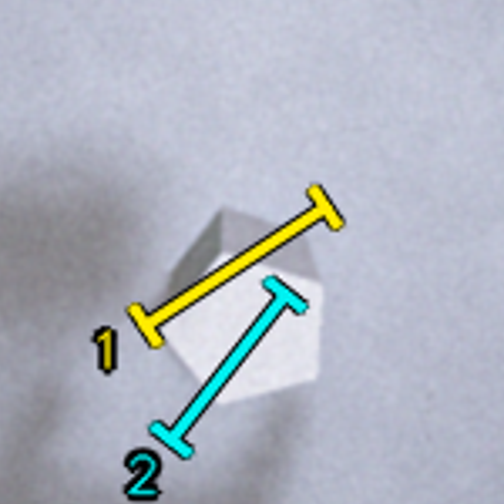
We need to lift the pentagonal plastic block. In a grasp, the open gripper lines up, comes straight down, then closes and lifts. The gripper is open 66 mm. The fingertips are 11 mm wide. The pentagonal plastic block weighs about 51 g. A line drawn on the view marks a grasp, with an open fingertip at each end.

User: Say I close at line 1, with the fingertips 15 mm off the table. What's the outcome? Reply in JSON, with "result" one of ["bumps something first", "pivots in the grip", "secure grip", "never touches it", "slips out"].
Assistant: {"result": "secure grip"}
